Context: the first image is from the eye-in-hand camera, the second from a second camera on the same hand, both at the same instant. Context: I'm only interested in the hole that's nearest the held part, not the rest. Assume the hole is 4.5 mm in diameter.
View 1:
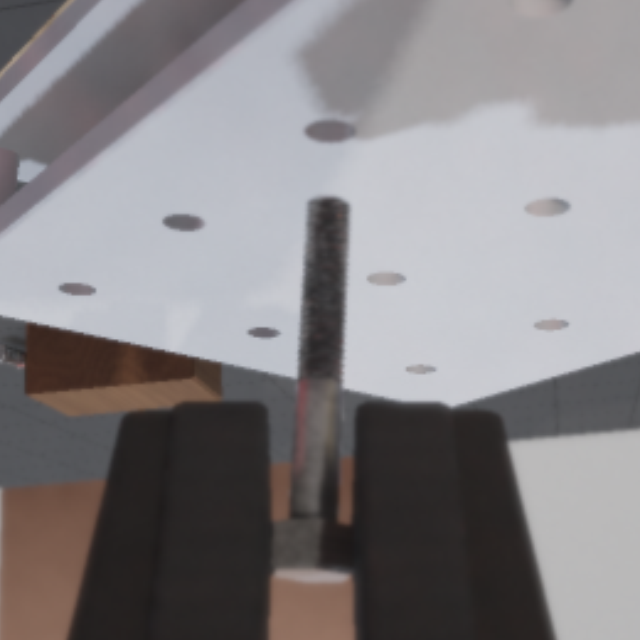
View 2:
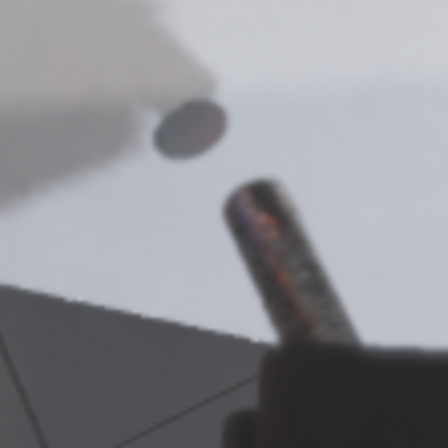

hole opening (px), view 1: (329, 131)
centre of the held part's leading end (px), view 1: (328, 204)
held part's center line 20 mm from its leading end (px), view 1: (317, 432)
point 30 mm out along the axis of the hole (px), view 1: (324, 477)
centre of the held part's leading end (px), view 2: (254, 200)
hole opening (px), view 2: (191, 130)
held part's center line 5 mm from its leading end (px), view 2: (285, 267)
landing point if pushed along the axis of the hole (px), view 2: (213, 124)
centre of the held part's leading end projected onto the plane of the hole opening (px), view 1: (329, 138)
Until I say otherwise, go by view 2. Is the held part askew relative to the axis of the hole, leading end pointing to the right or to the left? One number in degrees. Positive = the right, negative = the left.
2
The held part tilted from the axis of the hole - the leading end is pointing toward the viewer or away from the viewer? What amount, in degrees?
1° toward
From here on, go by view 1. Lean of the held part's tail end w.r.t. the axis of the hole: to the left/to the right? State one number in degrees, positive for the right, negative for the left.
-2
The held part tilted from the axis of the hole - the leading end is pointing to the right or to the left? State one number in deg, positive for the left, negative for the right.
-2
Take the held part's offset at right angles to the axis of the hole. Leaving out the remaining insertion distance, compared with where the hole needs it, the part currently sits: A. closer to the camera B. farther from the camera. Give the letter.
B
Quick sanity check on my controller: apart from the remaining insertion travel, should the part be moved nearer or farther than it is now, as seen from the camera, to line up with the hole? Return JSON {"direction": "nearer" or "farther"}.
{"direction": "nearer"}
